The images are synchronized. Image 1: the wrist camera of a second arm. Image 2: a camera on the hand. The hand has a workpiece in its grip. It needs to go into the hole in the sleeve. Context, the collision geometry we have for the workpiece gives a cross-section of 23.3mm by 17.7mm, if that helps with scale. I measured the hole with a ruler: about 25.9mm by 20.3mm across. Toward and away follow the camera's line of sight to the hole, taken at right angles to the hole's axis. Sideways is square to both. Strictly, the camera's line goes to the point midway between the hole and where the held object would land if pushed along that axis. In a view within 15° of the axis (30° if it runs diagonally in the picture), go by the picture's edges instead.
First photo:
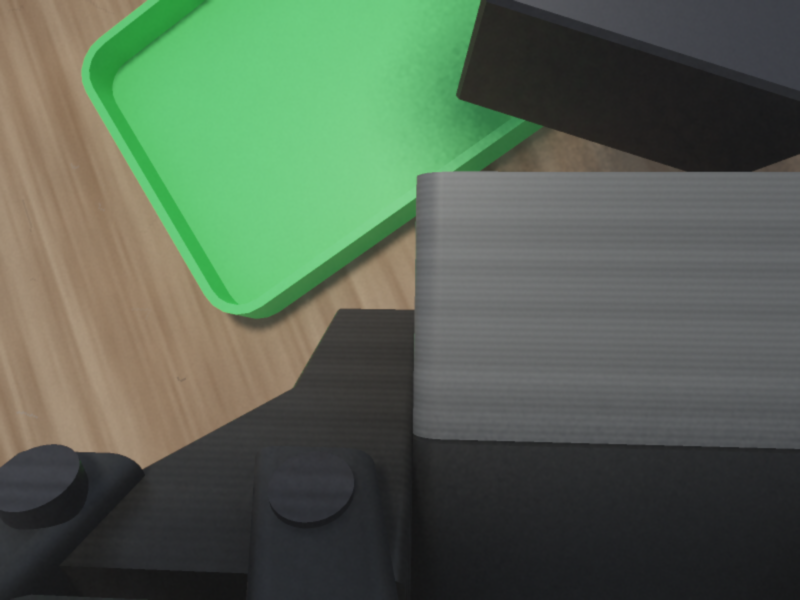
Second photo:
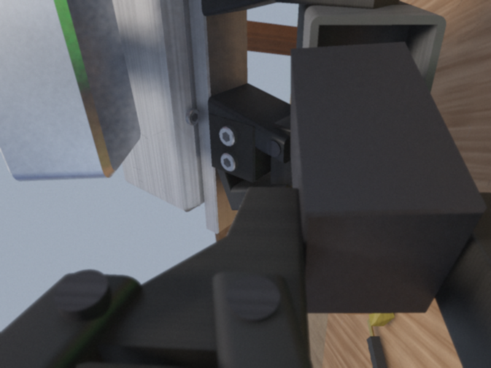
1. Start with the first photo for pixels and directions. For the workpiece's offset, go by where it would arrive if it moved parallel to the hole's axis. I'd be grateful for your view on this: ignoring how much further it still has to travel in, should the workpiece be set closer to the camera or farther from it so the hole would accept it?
farther
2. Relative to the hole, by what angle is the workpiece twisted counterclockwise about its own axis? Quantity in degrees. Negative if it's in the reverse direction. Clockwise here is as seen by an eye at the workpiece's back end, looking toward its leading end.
3
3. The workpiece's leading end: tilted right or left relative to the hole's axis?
left
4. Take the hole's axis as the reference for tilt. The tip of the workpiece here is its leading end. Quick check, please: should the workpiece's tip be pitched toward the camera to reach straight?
No
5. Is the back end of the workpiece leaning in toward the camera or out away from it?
away
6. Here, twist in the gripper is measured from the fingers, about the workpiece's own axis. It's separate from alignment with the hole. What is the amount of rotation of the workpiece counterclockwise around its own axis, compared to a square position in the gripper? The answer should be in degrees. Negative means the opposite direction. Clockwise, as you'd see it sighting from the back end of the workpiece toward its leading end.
3
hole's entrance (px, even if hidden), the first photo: (606, 200)
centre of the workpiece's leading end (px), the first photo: (627, 109)
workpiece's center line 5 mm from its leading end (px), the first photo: (649, 40)
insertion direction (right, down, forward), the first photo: [-0.01, 1.00, 0.01]
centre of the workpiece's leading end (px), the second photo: (339, 104)
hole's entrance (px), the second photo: (366, 97)
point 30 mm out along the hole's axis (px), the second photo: (414, 171)
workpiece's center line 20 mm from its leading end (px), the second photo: (357, 186)
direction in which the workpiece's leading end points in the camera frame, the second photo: [0.04, -0.74, 0.68]
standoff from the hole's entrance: 5.3 mm
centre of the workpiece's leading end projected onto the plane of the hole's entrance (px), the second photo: (336, 95)
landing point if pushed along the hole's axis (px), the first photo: (625, 188)
